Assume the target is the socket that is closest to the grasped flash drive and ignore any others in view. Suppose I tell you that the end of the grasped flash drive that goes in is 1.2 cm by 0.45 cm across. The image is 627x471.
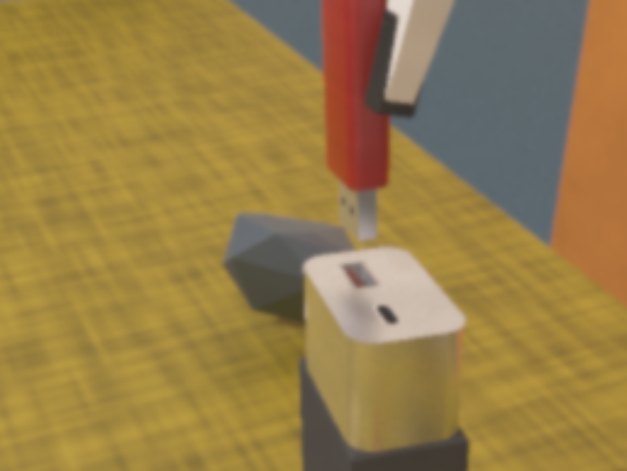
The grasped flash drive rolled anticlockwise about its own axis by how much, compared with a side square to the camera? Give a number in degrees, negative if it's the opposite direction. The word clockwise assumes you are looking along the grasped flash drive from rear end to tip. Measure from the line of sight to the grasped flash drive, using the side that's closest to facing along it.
+20
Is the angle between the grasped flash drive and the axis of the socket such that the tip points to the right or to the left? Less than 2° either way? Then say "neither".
neither
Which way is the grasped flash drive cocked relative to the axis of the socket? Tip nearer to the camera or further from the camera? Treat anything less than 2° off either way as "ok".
ok
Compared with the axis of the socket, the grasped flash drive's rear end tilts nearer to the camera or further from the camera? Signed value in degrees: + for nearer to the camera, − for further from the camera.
+1
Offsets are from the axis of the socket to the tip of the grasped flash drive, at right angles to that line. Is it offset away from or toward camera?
Away
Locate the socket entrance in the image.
(359, 275)
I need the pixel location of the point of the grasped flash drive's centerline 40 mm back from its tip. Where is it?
(355, 40)
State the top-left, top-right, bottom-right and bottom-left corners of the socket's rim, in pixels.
(340, 265), (361, 262), (378, 285), (356, 288)
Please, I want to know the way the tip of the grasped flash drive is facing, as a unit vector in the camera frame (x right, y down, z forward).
[0.03, 0.85, 0.53]
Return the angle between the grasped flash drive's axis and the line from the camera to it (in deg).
66°
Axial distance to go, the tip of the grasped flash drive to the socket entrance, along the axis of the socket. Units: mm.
9.0 mm
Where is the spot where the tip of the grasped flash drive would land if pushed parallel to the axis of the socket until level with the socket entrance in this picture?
(357, 267)
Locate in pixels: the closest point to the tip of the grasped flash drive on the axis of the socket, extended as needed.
(359, 236)
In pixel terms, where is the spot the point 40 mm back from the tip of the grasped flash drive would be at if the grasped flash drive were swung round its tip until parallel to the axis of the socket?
(358, 39)
